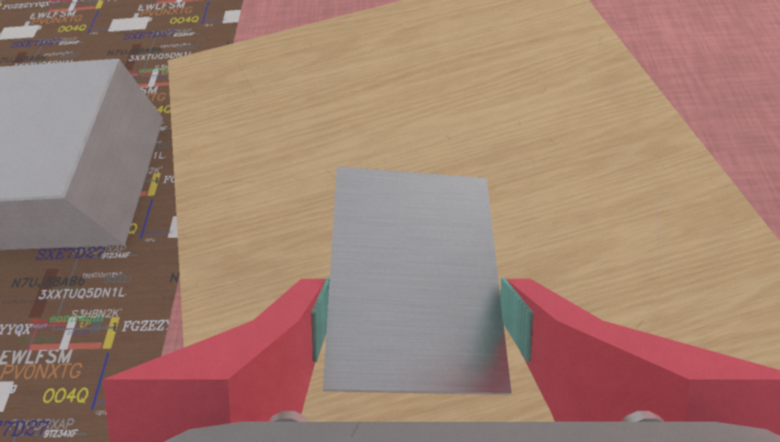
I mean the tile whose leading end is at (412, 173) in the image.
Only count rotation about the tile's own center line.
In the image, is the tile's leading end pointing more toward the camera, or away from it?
Away
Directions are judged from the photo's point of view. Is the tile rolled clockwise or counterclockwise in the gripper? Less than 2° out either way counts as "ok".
Clockwise
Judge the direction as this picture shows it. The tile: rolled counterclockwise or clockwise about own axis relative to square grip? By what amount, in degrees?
Clockwise, 8°
